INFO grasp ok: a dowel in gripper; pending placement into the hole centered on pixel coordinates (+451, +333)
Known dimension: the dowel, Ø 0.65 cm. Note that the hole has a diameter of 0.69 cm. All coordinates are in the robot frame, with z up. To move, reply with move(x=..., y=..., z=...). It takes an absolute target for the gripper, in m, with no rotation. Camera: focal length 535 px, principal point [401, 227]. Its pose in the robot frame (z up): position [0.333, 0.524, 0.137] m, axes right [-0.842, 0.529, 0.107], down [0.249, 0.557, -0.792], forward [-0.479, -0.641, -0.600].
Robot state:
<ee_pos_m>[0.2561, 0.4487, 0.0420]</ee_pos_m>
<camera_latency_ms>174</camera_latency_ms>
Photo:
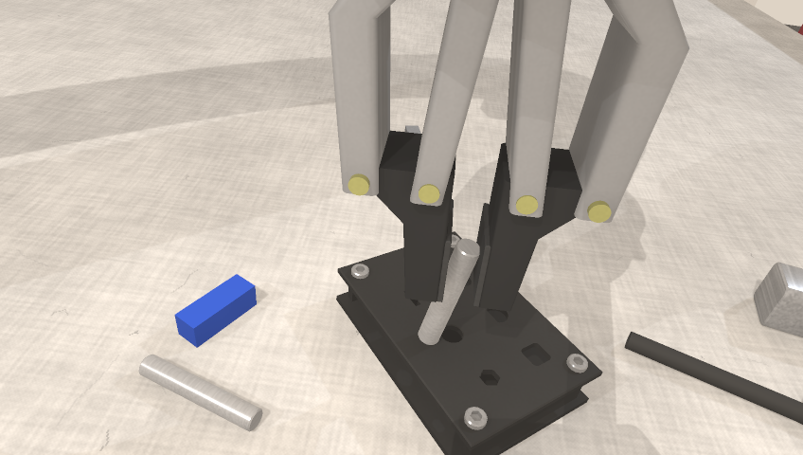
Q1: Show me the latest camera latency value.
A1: 174 ms
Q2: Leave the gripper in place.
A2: move(x=0.2561, y=0.4487, z=0.0420)
